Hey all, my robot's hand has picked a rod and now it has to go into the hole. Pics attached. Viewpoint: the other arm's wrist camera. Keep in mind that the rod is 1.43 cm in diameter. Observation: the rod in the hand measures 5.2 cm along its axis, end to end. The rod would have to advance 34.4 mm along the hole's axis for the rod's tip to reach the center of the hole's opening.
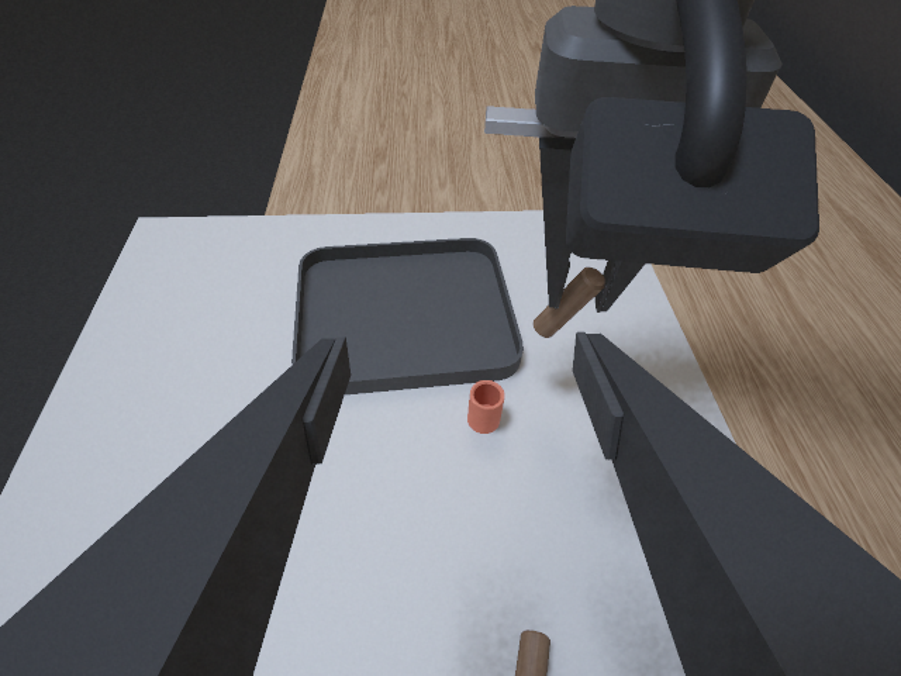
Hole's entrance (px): (487, 394)
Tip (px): (542, 328)
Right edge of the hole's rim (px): (500, 397)
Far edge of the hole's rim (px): (490, 383)
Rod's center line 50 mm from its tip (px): (593, 278)
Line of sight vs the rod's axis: 46 degrees
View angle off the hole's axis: 34 degrees
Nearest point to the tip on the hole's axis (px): (492, 359)
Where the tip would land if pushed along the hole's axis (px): (533, 364)

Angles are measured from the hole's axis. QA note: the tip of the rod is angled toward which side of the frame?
Left

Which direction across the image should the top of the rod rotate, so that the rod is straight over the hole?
Left

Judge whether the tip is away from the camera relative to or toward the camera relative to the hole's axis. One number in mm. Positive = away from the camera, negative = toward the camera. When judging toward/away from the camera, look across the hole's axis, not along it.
30

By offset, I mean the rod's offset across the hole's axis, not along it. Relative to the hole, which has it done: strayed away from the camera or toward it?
away

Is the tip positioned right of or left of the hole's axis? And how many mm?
Right, 24 mm

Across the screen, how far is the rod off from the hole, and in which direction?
24 mm to the right
